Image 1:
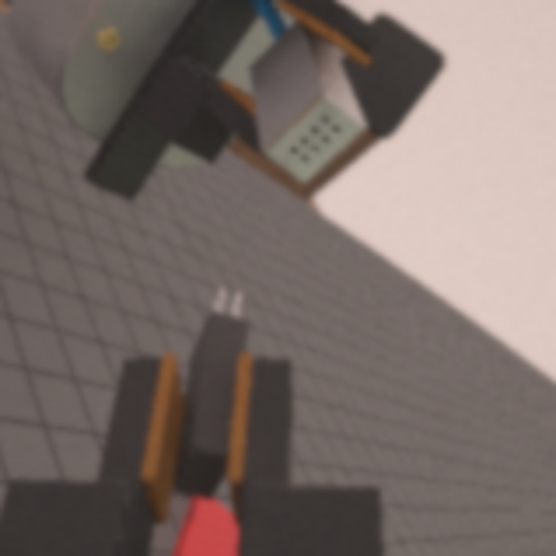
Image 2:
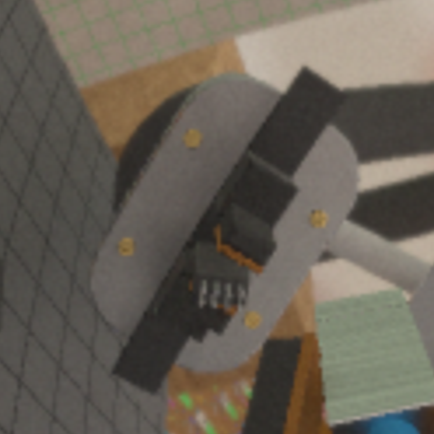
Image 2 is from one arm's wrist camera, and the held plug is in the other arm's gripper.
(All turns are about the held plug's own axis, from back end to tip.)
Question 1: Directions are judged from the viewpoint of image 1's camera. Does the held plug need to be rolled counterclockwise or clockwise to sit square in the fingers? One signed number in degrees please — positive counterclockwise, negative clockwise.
+22.8
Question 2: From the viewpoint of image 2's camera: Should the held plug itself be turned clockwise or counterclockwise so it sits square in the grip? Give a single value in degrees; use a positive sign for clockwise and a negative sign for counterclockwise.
+22.8
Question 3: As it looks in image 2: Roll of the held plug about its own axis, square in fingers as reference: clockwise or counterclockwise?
counterclockwise
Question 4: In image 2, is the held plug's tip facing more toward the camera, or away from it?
toward
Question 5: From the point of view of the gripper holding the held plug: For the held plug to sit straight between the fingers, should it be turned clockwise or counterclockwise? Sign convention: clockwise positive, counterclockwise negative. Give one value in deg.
-22.8
